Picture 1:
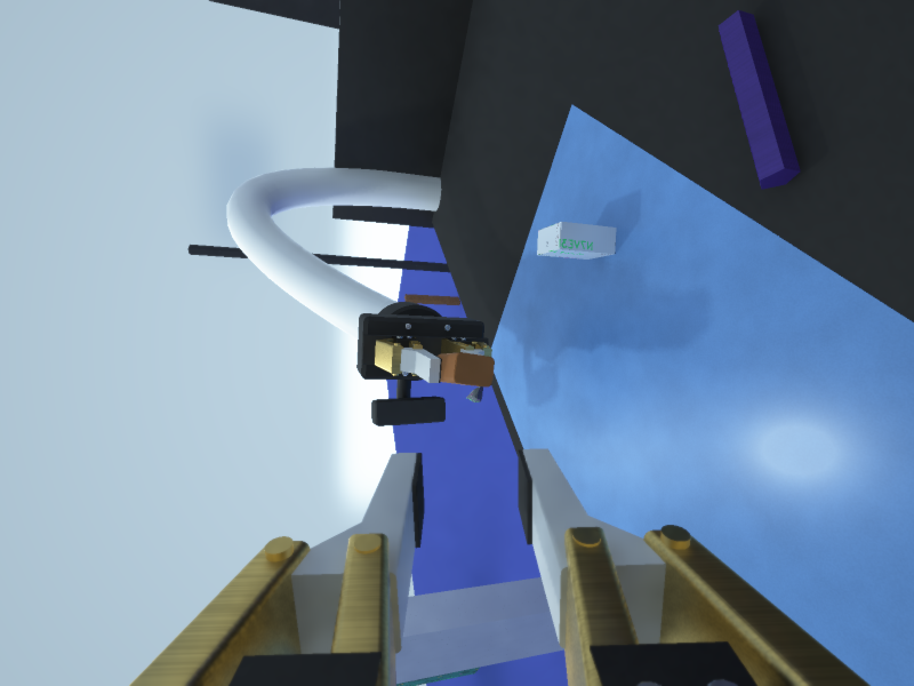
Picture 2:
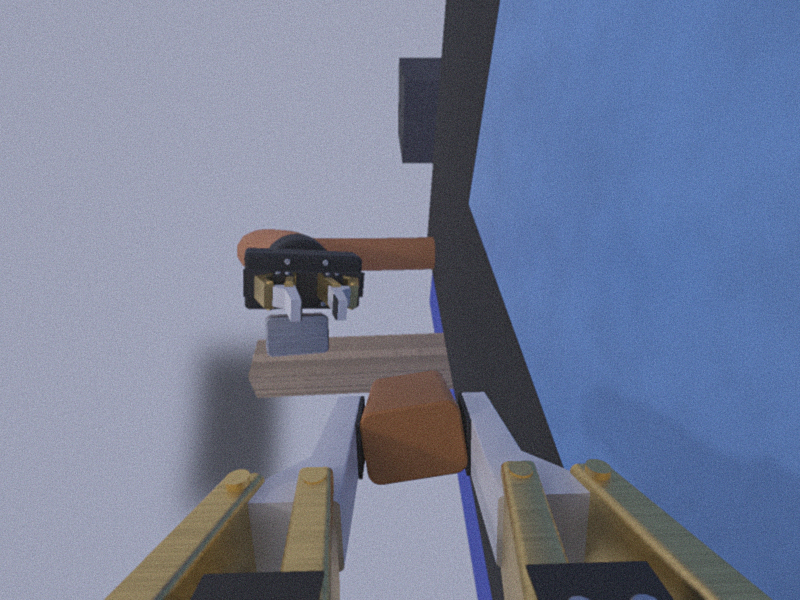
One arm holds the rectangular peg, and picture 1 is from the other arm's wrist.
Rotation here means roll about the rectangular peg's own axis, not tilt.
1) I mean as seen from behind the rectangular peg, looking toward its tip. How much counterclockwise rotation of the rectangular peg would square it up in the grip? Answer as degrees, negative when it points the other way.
-7.2
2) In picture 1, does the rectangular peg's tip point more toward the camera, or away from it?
Toward
